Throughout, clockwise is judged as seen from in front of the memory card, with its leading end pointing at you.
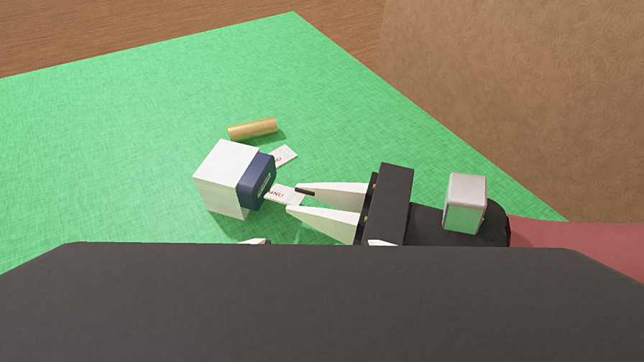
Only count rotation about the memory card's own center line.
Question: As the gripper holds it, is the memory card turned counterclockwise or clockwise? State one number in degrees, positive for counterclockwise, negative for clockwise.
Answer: 18.6
